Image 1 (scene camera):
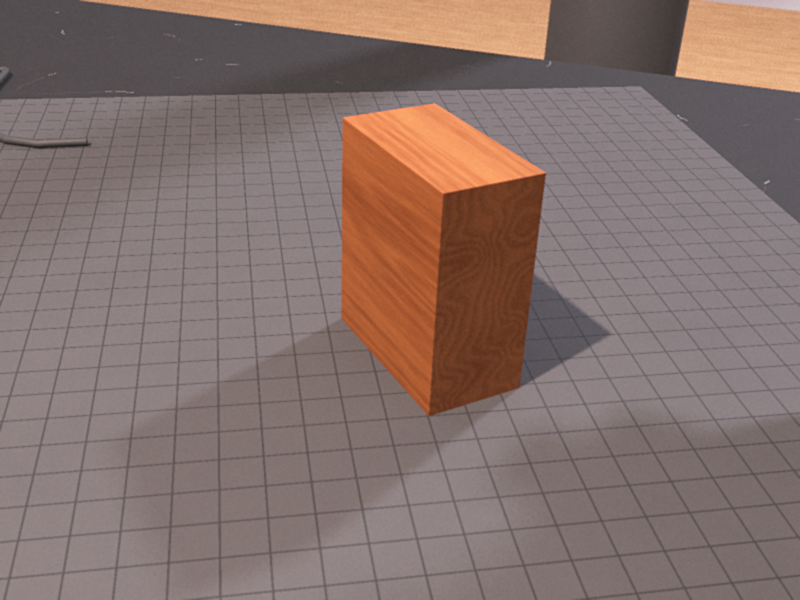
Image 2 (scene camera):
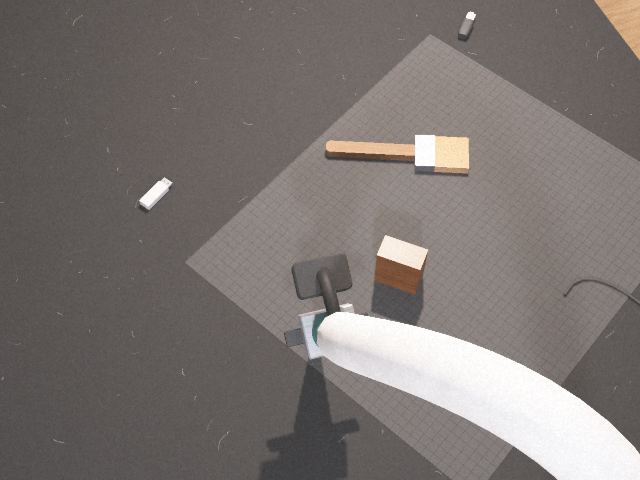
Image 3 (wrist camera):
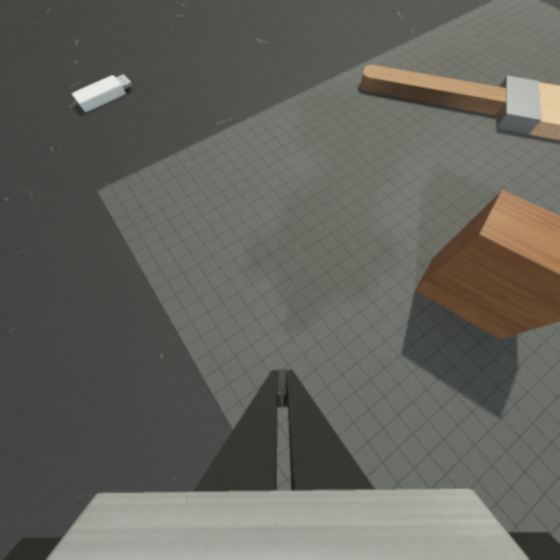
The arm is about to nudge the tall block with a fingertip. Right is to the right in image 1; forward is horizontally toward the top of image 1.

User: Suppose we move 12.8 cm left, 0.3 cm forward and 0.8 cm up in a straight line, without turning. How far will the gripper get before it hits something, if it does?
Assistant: About 10.3 cm
